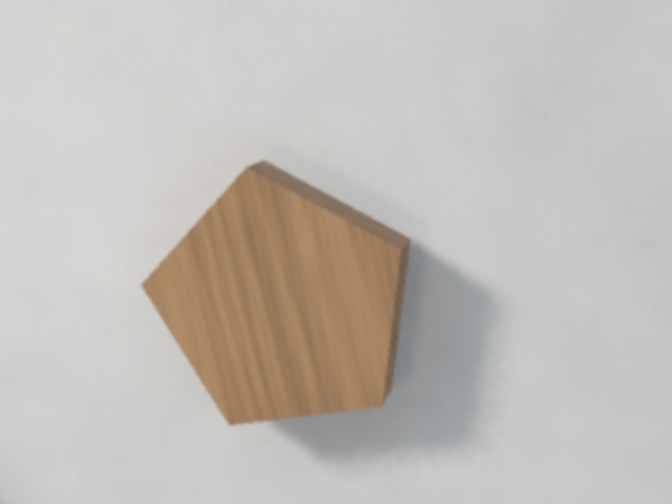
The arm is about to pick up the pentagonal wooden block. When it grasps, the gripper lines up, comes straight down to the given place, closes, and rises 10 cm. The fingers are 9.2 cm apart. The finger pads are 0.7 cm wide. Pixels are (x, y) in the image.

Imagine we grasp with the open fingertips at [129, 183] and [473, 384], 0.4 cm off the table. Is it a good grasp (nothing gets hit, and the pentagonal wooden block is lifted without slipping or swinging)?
Yes
